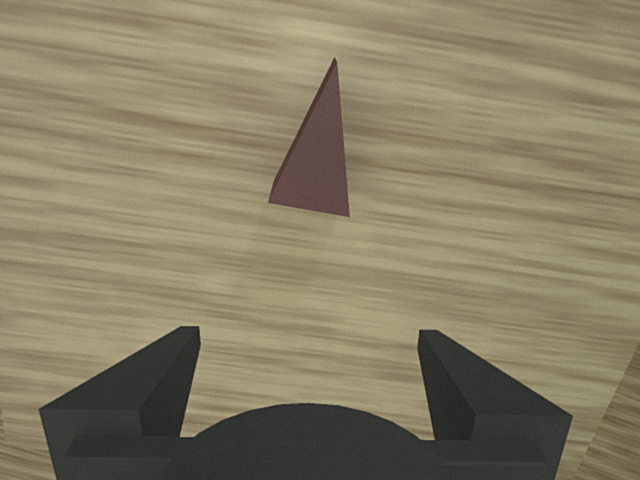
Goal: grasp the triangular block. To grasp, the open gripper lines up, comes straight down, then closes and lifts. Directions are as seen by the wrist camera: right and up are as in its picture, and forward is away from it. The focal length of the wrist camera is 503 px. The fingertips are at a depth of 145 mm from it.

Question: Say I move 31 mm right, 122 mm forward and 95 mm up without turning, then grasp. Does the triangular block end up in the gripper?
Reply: No
